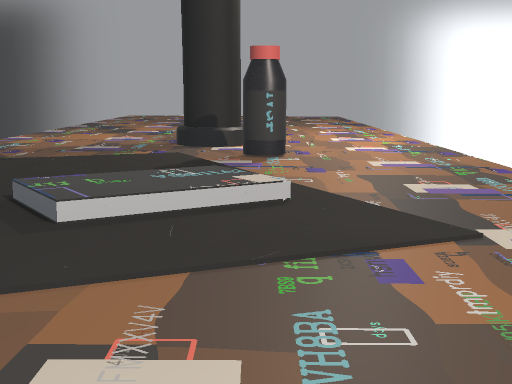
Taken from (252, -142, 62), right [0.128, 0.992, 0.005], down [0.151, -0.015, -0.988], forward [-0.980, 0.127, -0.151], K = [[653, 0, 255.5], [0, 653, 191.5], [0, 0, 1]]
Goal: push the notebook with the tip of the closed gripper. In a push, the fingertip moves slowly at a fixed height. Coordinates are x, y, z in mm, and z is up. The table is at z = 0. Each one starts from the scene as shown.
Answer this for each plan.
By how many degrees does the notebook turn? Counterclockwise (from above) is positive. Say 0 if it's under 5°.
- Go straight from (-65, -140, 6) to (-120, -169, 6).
-24
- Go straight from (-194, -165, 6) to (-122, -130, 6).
-36
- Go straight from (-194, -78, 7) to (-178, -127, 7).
11
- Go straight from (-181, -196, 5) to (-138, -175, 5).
14
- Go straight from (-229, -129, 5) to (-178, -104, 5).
-16
